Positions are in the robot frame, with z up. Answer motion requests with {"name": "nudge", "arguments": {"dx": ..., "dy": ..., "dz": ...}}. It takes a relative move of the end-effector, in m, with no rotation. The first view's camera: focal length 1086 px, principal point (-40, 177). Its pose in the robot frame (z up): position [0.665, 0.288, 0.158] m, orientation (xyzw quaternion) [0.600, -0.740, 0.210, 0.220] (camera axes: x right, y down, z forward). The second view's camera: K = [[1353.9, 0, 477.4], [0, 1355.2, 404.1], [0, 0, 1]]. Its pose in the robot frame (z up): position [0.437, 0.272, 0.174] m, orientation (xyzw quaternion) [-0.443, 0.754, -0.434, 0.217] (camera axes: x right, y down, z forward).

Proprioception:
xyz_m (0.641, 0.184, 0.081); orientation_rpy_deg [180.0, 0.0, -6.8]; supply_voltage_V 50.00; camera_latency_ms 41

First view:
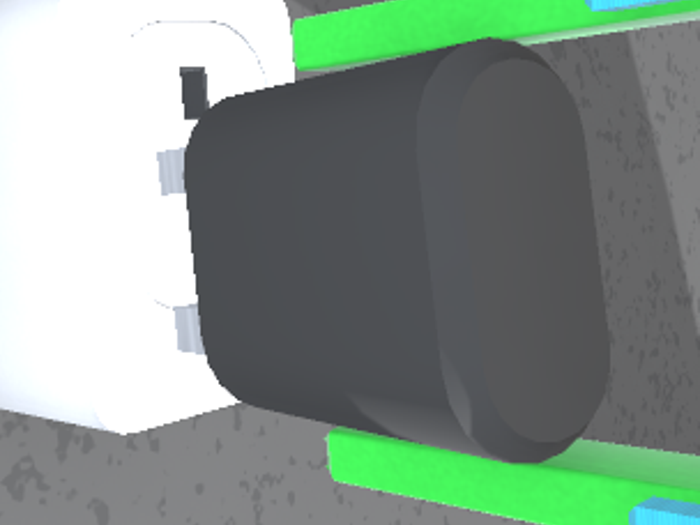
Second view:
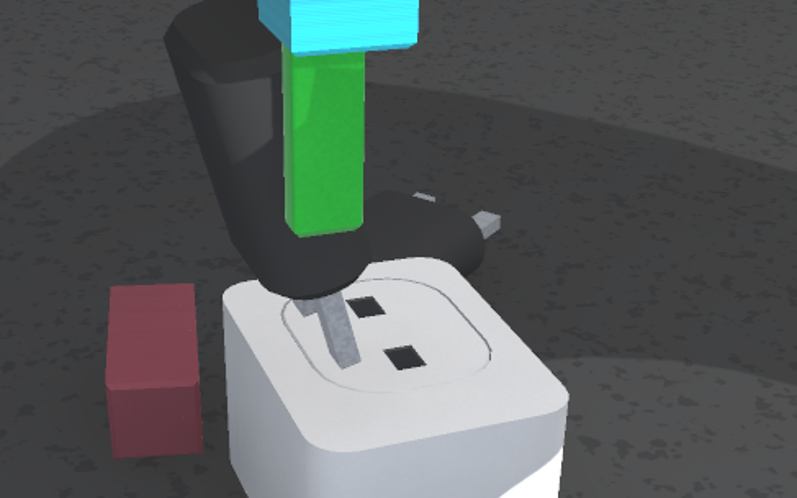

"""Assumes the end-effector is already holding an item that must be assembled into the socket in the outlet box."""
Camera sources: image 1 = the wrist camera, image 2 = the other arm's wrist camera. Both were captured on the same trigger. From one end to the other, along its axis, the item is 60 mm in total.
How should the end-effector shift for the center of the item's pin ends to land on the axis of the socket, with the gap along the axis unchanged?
{"name": "nudge", "arguments": {"dx": 0.010, "dy": -0.018, "dz": 0.000}}
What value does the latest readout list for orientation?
[180.0, 0.0, -6.8]
